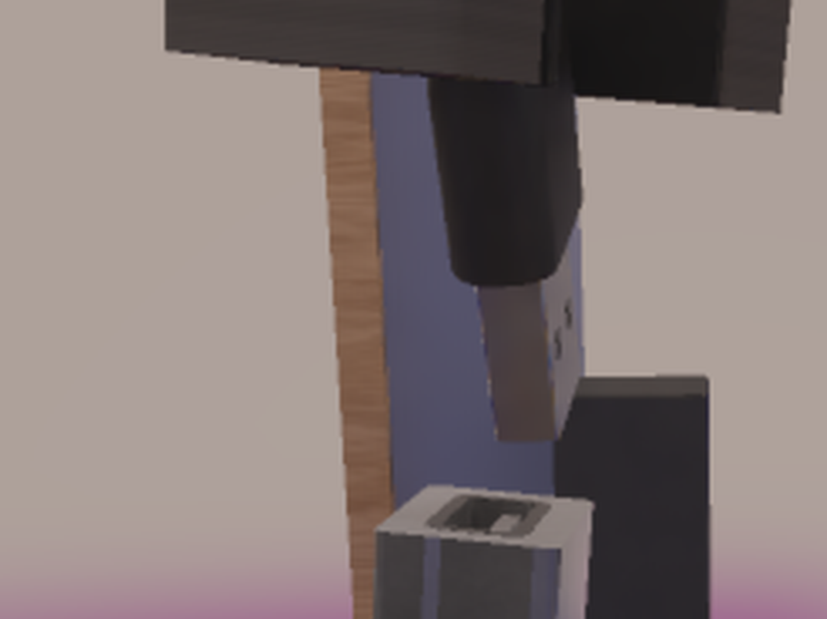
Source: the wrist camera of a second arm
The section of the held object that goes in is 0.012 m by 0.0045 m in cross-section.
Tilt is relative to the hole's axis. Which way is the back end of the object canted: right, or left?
It's canted left.

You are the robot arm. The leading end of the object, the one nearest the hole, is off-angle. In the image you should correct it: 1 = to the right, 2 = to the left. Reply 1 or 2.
2

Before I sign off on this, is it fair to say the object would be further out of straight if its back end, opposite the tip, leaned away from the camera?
No

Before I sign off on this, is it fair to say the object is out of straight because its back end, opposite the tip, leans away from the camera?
No

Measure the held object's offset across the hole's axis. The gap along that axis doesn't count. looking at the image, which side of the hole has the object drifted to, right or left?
right

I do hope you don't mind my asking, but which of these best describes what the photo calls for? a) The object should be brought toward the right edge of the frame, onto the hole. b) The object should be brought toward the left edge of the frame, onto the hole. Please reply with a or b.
b

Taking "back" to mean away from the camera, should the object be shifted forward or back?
back
